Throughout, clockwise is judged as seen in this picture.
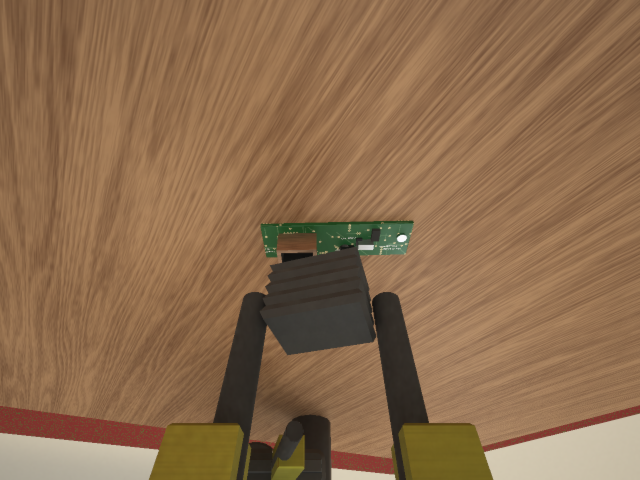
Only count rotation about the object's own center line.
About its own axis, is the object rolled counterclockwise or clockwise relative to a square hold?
Counterclockwise
